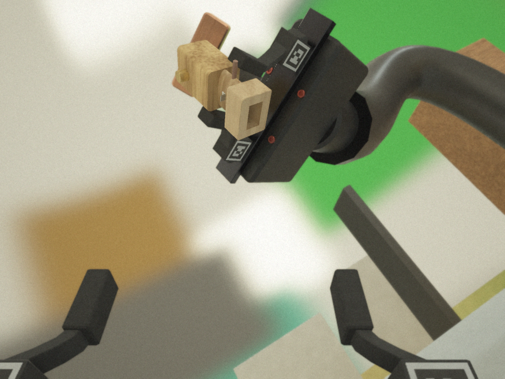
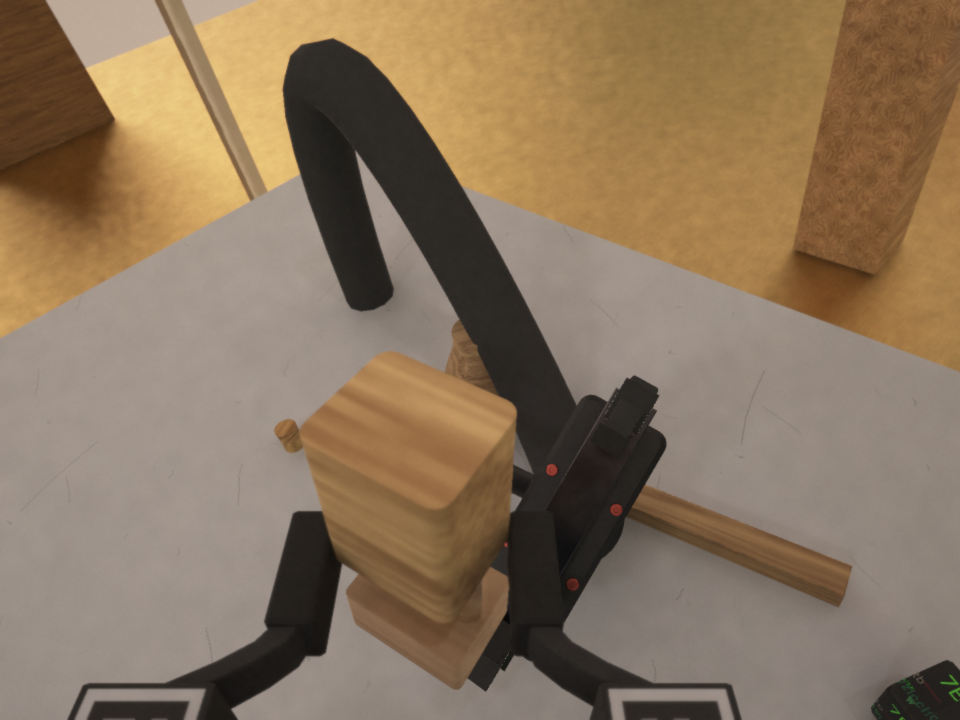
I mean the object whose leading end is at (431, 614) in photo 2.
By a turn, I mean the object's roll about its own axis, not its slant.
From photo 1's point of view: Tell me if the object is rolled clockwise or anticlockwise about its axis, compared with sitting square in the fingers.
Anticlockwise
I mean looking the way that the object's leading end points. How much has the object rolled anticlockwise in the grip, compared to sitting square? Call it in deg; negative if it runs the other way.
-31
